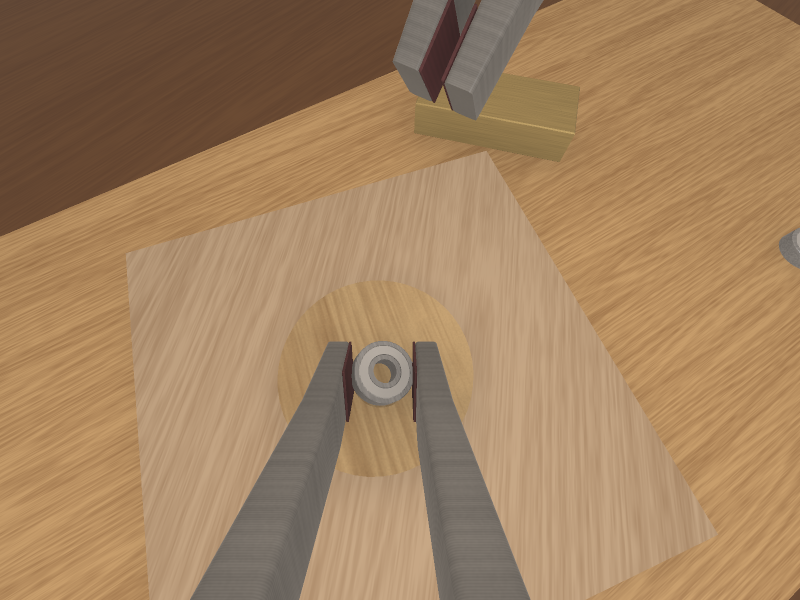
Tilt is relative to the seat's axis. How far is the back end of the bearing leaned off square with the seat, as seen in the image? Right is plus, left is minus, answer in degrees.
17.9°
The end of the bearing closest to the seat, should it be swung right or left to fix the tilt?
It should be swung right.
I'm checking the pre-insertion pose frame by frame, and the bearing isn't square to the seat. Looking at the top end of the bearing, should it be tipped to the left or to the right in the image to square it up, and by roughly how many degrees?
To the left, about 17.9°
